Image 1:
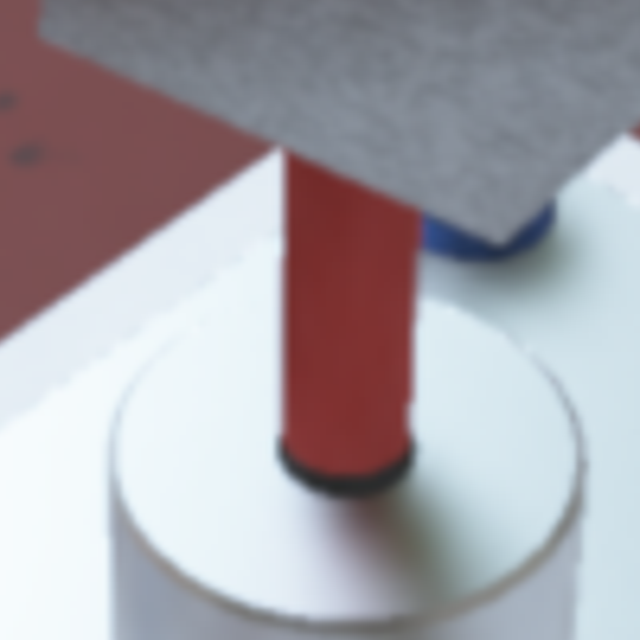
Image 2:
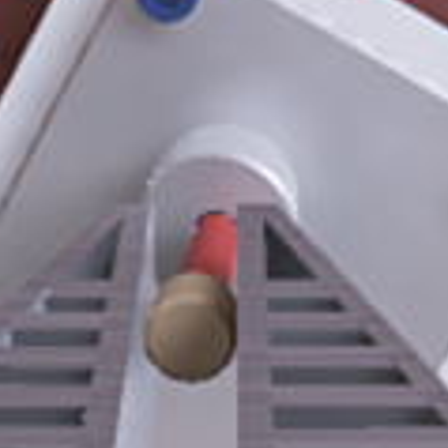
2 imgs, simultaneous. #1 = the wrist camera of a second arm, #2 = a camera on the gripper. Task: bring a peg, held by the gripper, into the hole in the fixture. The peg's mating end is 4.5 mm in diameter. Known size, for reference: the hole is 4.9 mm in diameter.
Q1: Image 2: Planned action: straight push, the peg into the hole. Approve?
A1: Yes. It's lined up and straight, so guide it straight in.
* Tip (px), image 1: [345, 424]
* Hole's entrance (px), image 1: [346, 447]
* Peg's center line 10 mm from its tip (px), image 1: [351, 207]
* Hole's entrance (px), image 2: [216, 234]
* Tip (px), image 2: [215, 236]
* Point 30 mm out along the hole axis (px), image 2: [194, 329]
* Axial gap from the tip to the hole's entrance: 1.1 mm
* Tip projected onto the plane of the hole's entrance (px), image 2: [216, 233]
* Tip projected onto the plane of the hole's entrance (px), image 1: [345, 447]
